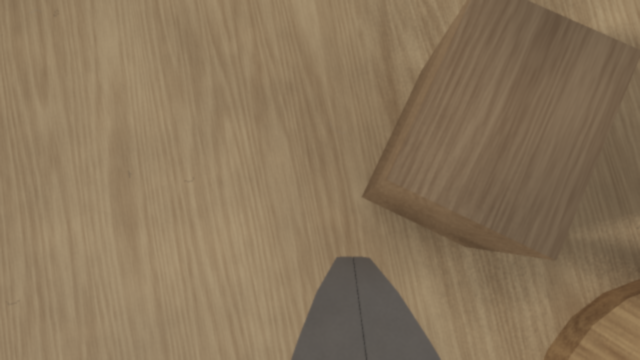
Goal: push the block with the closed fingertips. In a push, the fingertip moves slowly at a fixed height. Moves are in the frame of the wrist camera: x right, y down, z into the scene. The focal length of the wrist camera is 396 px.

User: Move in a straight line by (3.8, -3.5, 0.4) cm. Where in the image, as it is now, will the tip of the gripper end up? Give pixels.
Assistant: (468, 153)

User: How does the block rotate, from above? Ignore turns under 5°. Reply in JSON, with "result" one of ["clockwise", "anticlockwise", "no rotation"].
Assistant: {"result": "no rotation"}

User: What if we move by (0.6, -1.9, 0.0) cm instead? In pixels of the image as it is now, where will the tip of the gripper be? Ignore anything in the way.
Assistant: (370, 204)

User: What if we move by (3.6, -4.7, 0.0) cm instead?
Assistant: (466, 115)
